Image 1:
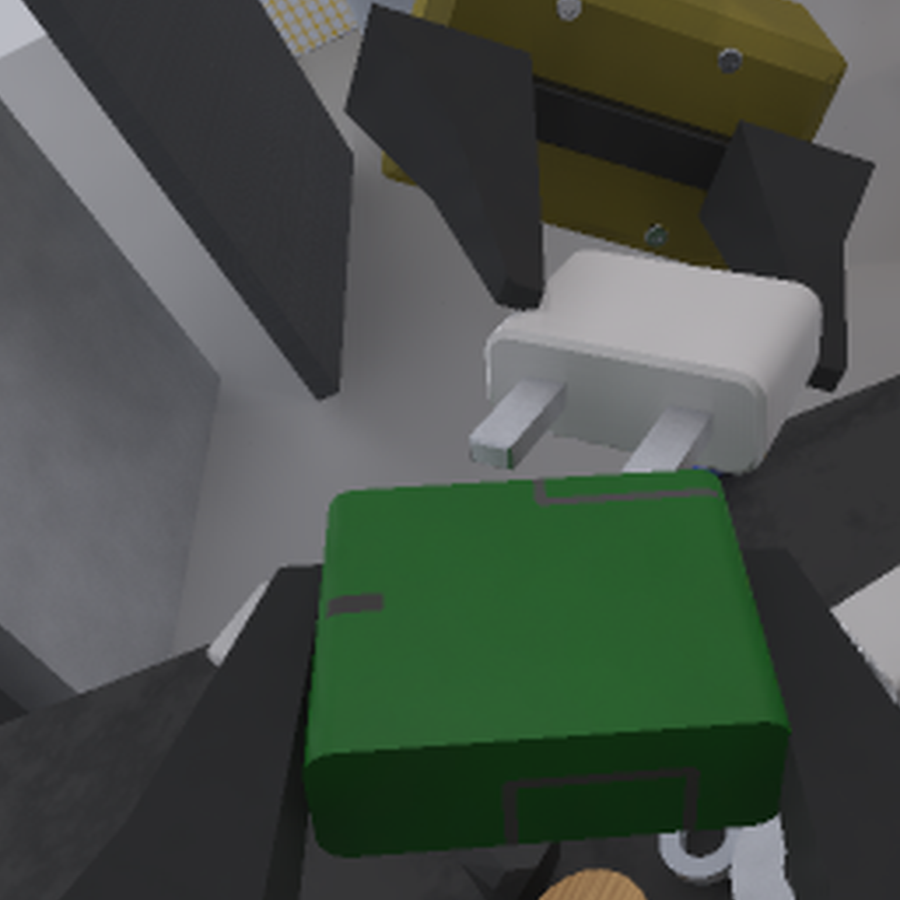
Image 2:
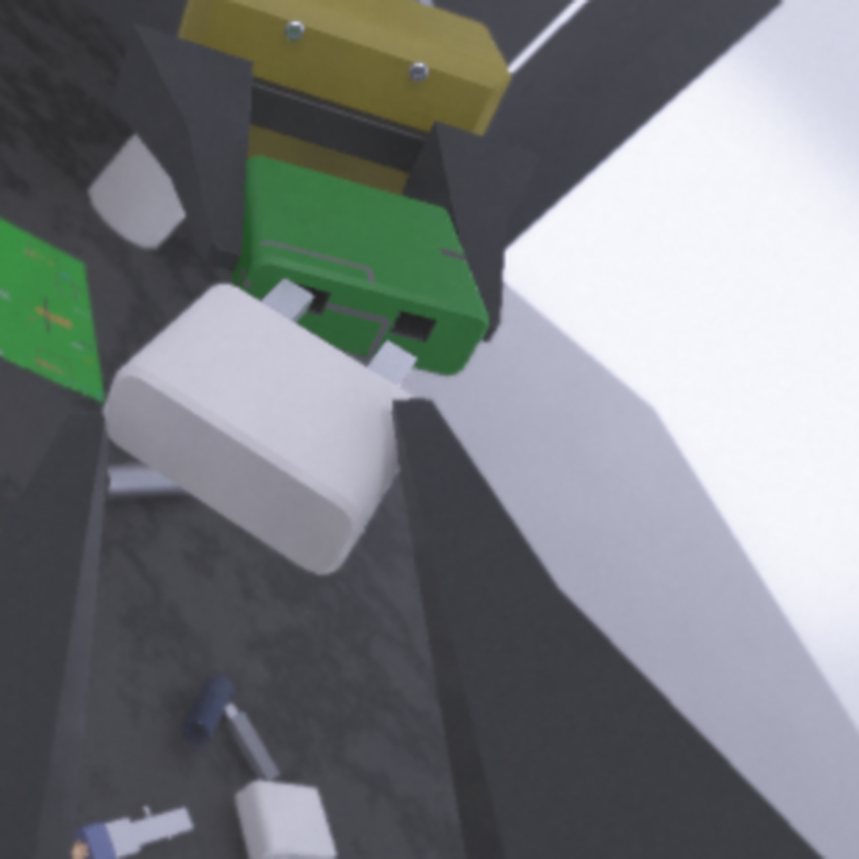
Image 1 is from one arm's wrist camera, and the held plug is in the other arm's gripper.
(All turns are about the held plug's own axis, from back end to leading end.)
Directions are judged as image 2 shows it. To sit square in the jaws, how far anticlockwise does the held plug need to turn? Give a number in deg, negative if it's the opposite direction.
23
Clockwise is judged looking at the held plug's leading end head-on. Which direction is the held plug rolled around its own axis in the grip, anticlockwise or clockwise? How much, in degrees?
Anticlockwise, 23 deg
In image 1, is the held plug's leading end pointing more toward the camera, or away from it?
Toward
